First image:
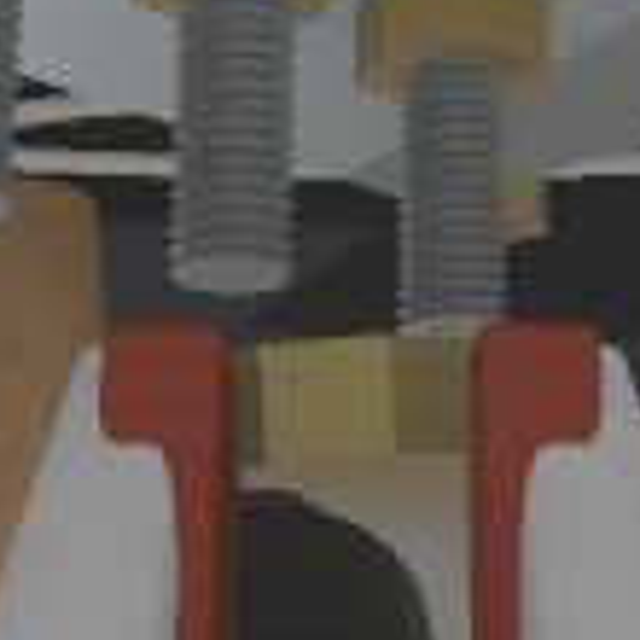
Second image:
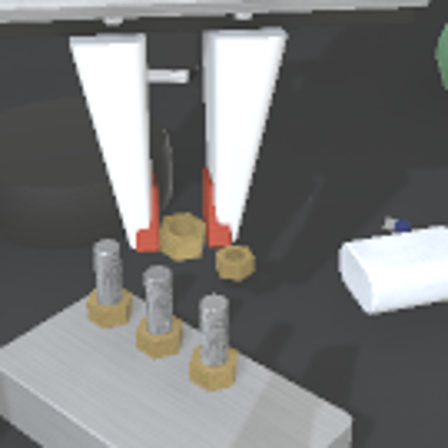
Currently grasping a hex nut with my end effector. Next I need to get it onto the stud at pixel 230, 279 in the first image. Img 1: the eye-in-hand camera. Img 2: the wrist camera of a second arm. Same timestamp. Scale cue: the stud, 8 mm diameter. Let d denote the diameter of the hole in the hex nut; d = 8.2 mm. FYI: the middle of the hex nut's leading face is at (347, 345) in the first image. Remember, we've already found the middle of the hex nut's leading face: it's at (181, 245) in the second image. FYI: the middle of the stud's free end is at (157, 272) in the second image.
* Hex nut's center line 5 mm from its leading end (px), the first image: (353, 428)
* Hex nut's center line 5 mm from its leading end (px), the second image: (182, 232)
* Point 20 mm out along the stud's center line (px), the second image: (156, 214)
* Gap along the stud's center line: 0.0054 m
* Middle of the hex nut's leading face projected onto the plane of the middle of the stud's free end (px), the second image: (182, 260)
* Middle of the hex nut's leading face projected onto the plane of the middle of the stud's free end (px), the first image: (347, 257)

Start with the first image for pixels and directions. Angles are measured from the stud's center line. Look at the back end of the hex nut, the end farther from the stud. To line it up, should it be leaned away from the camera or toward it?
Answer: Toward it

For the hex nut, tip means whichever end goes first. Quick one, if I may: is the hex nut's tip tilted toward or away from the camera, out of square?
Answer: Toward

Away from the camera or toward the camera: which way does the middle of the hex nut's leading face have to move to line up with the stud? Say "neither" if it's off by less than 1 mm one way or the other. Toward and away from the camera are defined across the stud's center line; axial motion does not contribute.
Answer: Away

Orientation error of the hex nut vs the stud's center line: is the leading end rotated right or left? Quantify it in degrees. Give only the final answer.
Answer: Left, 4 deg

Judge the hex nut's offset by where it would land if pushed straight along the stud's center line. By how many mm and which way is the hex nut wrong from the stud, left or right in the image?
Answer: 7.2 mm right

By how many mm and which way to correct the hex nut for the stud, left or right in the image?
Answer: 7.2 mm left
